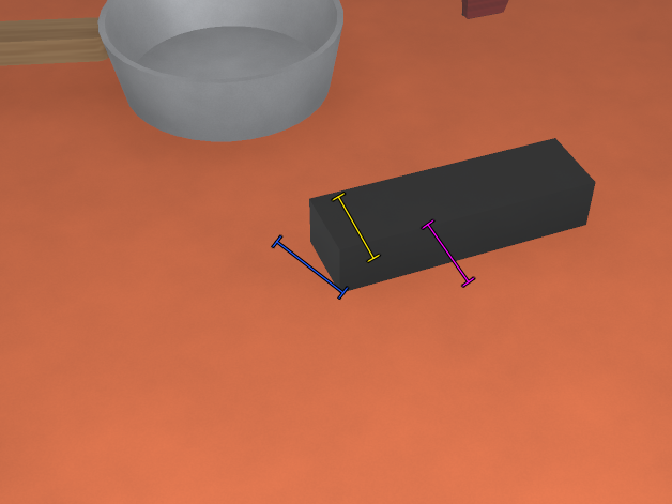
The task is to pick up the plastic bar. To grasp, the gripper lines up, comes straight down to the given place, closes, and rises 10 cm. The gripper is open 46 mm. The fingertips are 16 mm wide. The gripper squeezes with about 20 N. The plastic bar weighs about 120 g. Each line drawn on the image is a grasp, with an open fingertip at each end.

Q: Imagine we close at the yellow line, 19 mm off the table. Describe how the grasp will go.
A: It's held firmly, and lifts cleanly.
